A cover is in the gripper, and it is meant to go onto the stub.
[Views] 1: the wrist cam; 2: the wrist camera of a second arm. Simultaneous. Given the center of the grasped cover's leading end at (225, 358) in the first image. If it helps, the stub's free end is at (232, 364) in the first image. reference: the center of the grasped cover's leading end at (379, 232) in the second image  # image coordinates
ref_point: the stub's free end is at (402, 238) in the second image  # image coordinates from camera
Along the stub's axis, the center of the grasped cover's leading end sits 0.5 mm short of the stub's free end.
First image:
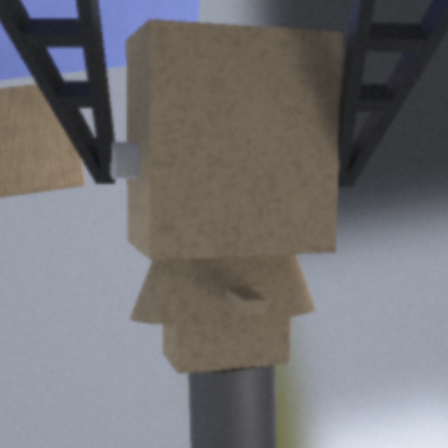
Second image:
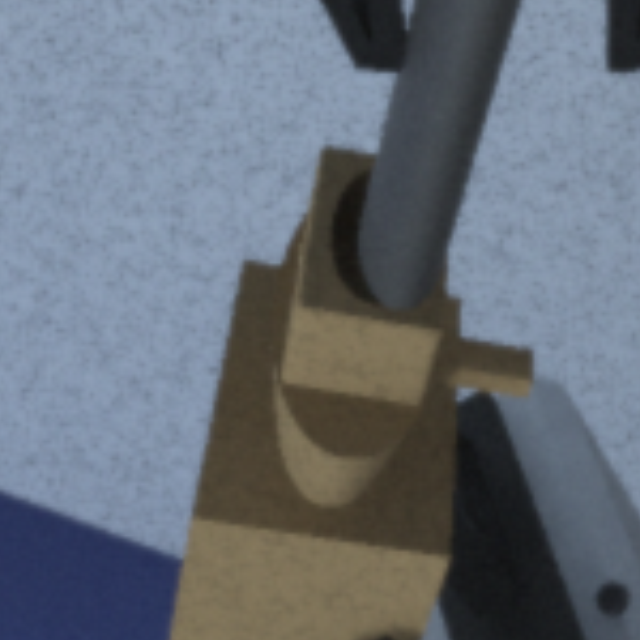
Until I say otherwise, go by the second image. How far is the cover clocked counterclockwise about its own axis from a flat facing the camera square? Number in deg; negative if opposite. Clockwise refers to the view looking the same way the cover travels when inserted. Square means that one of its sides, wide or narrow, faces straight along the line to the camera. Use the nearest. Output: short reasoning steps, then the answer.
Across its leading end, its midline runs from (308, 219) to (449, 245)
Square to the camera, that would run from (309, 215) to (449, 249)
So it's rolled about 5° clockwise
Final answer: -5

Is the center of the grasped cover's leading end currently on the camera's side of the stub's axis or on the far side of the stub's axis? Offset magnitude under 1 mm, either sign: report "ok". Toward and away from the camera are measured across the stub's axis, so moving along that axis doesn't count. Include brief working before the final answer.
The second image: leading end at (379, 232), stub at (402, 238)
The first image: leading end at (225, 358), stub at (232, 364)
Let g be the gap along the axis, d the offset away from the second image's camera, and s the offset to the right in the second image
s ≈ -2.1 mm
In the second image it looks 0.0 mm out along the axis: 0.73 g - 0.68 d - 0.01 s = 0.0
In the first image it looks -1.3 mm across the axis (right is positive): -0.92 d + 0.4 s = -1.3
Solving: g = 0.4 mm, d = 0.5 mm
Final answer: ok

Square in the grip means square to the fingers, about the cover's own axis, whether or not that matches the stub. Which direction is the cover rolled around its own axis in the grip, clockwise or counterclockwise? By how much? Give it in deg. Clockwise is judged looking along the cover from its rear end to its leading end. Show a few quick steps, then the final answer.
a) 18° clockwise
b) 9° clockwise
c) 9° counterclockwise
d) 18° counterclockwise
Across its leading end, its midline runs from (308, 219) to (449, 245)
Square in the fingers, that would run from (310, 234) to (447, 230)
So it's rolled about 18° counterclockwise
Final answer: d

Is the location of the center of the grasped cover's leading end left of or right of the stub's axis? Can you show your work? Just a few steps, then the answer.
Leading end at (379, 232), stub at (402, 238)
Gap along the axis ≈ 0.5 mm
Pushed straight on, it lands at (380, 228)
Its miss has a component of 23.9 px left
Scale that way ≈ 11.3 px/mm
Offset = 23.9 / 11.3 = 2.1 mm
Final answer: left

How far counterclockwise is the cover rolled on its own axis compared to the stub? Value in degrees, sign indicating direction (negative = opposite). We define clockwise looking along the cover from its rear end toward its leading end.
+1

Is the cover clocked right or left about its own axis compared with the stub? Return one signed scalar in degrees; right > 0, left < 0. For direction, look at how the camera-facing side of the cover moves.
-1

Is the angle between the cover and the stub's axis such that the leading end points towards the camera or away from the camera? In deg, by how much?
away, 2°

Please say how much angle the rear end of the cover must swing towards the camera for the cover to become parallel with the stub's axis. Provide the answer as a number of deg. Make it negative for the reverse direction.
-2
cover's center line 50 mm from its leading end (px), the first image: (228, 97)
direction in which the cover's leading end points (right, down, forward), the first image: [-0.01, 0.99, 0.13]
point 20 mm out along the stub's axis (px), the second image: (364, 384)
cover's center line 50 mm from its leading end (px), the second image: (297, 567)
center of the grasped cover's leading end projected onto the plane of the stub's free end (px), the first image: (225, 361)
